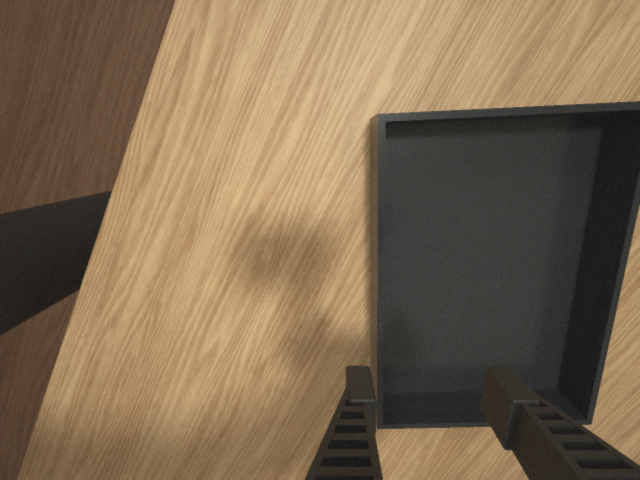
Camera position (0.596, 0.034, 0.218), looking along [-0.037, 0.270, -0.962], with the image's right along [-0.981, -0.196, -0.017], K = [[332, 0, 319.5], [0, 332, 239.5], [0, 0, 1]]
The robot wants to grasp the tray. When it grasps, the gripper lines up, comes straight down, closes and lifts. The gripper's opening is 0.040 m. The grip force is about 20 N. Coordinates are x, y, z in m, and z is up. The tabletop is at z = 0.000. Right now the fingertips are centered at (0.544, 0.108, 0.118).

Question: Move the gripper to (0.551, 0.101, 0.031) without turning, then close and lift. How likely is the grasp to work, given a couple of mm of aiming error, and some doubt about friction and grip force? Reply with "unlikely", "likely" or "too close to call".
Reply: too close to call

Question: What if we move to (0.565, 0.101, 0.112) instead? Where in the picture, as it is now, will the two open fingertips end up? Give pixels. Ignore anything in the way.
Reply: (318, 349) and (428, 349)

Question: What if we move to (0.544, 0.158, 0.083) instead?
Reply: (337, 420) and (418, 420)
